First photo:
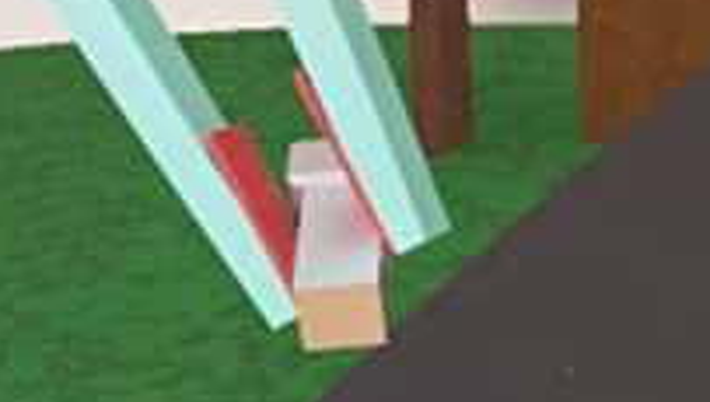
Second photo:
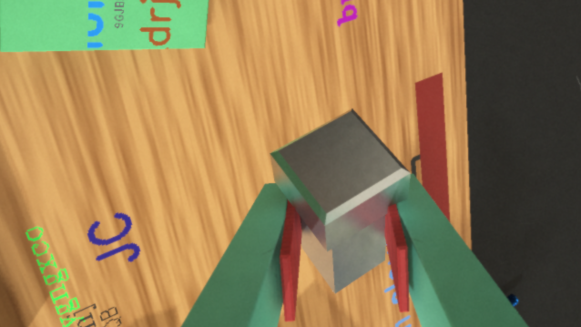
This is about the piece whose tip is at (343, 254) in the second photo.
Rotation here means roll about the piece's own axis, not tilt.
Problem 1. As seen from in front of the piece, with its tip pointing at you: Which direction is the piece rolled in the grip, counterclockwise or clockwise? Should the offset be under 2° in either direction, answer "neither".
clockwise
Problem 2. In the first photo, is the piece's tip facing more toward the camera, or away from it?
toward
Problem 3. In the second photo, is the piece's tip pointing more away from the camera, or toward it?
away
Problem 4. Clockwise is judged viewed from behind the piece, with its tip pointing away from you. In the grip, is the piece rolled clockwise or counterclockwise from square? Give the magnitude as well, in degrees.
counterclockwise, 31°
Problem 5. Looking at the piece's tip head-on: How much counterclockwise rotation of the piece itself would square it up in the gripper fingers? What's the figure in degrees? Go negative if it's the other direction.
31
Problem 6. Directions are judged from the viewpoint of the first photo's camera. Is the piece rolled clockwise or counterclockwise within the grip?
clockwise
